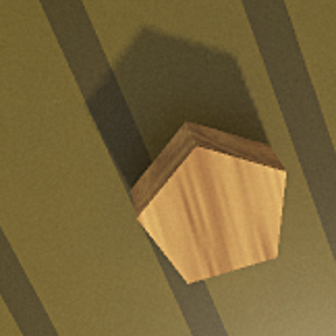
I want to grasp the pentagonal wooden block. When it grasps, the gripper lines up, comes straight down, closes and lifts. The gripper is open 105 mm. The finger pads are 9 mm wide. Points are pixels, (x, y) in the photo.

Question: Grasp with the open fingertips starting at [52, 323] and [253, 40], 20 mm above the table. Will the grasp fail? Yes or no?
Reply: Yes
